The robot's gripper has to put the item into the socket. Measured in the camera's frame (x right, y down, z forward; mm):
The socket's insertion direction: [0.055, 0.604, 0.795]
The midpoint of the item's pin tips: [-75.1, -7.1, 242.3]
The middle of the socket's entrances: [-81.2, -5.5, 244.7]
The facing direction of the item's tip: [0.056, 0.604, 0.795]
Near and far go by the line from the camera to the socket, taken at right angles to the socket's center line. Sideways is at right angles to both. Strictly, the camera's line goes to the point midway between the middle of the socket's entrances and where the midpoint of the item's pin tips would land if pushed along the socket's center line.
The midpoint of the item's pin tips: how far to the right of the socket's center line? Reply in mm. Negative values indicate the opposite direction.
+5.3

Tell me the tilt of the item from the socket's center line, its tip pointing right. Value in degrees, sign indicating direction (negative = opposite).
0

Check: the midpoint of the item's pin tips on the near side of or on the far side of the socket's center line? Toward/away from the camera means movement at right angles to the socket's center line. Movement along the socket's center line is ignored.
Near side
